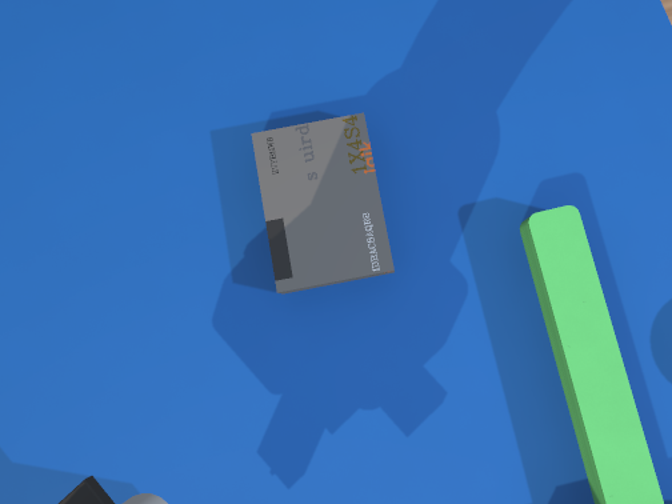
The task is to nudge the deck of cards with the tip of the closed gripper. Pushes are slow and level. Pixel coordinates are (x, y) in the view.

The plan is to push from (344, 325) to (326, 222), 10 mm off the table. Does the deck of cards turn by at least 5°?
No
